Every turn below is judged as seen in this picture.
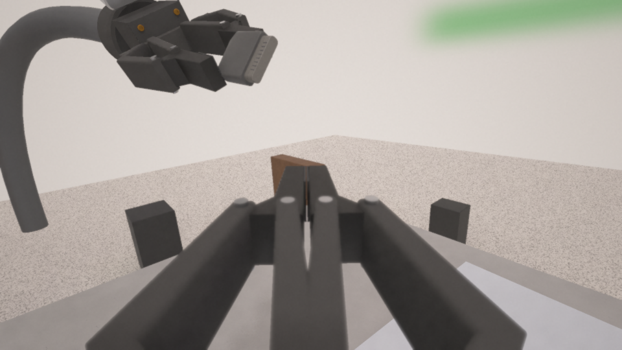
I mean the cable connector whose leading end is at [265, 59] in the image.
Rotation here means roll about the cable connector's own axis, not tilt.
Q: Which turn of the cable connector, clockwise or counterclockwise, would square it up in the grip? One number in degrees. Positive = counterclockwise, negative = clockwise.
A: -31.4
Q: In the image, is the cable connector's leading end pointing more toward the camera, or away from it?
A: Toward
